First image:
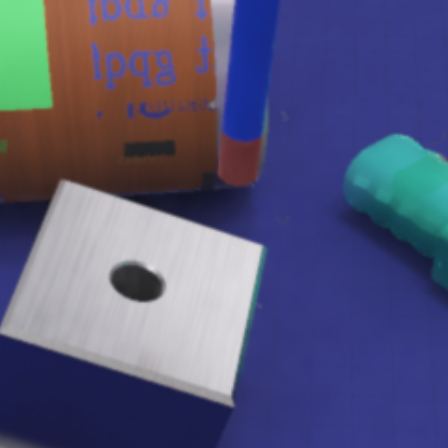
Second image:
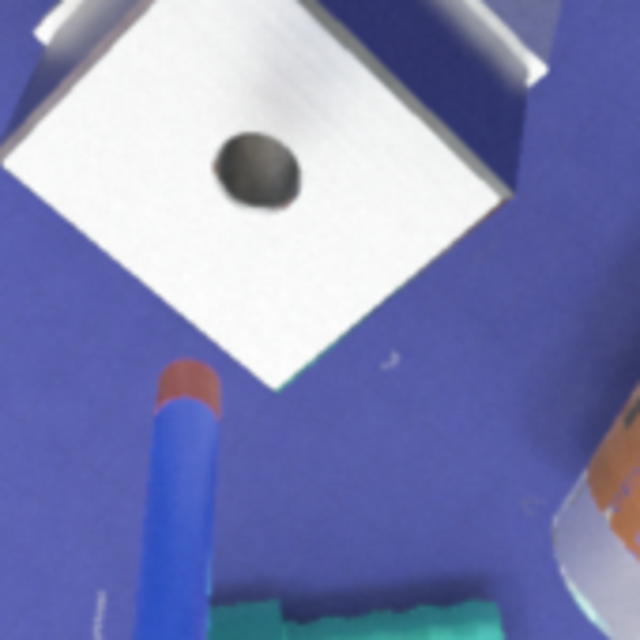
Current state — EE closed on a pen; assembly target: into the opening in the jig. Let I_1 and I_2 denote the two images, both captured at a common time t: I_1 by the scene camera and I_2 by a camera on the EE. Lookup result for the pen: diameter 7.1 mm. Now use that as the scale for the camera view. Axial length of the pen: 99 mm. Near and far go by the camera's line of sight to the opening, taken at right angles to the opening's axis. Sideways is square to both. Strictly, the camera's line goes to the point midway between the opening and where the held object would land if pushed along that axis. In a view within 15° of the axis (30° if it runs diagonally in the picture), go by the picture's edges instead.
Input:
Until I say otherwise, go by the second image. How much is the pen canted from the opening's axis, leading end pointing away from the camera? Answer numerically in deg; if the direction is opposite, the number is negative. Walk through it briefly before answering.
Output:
Leading end at (189, 383)
30 mm back along its center line: (178, 523)
If it were straight, that would be at (138, 552)
The difference has a component of 36.4 px toward the camera
At about 7.07 px/mm, that's 36.4 / 7.07 = 5.1 mm
Its back end leans asin(5.1 / 30) = 10° that way, so its leading end points away from the camera
So: +10

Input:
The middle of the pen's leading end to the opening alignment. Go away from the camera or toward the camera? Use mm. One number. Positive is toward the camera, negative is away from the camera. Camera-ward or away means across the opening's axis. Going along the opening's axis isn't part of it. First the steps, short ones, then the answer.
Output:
The second image: leading end at (189, 383), opening at (257, 174)
The first image: leading end at (237, 177), opening at (137, 281)
Let g be the gap along the axis, d the offset away from the second image's camera, and s the offset to the right in the second image
s ≈ -0.5 mm
In the second image it looks 24.6 mm out along the axis: 0.53 g + 0.85 d = 24.6
In the first image it looks 11.5 mm across the axis (right is positive): 0.9 d - 0.43 s = 11.5
Solving: g = 26.3 mm, d = 12.5 mm
So: +12.5
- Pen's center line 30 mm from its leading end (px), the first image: (254, 20)
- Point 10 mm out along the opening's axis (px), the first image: (149, 242)
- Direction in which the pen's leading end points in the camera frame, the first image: [-0.08, 0.65, 0.75]
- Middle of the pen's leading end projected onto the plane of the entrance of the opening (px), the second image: (228, 256)
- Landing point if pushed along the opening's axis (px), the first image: (198, 282)
